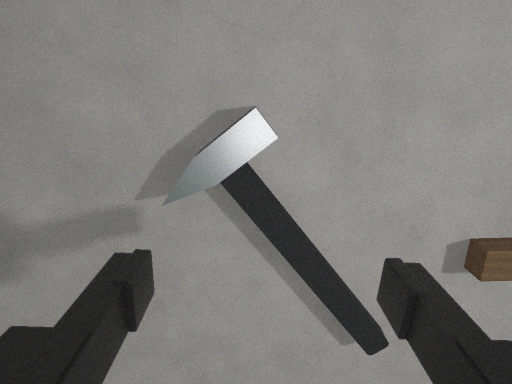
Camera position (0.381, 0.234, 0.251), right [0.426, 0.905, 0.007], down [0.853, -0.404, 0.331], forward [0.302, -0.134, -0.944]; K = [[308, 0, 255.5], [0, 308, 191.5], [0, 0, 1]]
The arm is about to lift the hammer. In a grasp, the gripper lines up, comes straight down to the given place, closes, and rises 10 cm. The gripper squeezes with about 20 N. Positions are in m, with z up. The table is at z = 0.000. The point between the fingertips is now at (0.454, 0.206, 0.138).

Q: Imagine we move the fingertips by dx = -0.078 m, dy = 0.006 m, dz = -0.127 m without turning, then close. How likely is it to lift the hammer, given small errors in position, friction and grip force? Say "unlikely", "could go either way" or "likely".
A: unlikely

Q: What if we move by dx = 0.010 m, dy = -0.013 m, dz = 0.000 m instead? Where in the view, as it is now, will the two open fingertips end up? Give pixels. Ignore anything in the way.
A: (140, 299) and (359, 306)

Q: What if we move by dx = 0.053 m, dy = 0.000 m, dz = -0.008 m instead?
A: (213, 343) and (405, 348)

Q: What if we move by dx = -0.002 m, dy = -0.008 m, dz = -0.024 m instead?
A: (151, 246) and (345, 253)

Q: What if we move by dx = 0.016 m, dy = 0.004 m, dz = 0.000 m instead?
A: (179, 297) and (398, 304)

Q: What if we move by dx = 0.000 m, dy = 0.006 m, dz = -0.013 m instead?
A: (172, 251) and (381, 259)

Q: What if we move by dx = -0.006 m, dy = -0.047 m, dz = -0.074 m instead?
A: (122, 227) and (268, 233)
